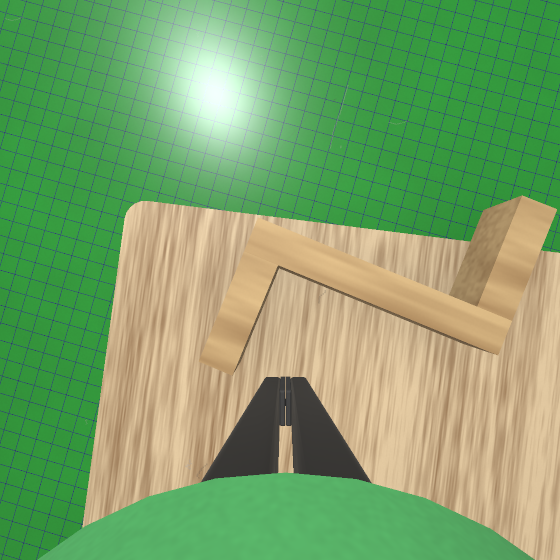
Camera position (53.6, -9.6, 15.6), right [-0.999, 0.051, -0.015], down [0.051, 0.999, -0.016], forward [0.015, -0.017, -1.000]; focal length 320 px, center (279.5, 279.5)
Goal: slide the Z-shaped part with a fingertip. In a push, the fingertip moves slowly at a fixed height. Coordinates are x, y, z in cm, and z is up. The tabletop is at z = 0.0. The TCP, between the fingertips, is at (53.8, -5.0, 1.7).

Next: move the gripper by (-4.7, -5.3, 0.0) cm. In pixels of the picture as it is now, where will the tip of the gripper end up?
(388, 263)

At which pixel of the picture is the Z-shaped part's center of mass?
(368, 285)

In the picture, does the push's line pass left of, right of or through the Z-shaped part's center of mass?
Through it

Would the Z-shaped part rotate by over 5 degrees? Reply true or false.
false
